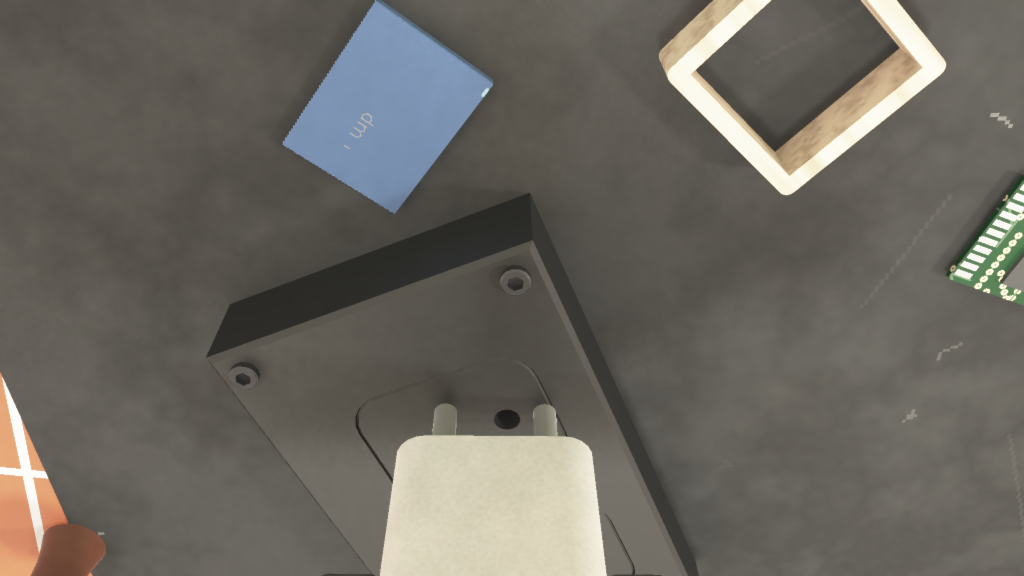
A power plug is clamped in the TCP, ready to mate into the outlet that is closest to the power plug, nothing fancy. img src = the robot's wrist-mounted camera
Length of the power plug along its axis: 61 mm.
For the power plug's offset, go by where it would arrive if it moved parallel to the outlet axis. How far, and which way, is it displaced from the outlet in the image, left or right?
6 mm right
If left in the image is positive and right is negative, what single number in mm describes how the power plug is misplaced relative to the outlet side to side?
-6 mm
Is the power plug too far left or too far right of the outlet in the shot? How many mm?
Right, 6 mm
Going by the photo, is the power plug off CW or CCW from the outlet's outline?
It's off 23° CW.
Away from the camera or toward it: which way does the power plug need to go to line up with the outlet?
away
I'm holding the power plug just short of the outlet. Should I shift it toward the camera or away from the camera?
I should shift it away from the camera.
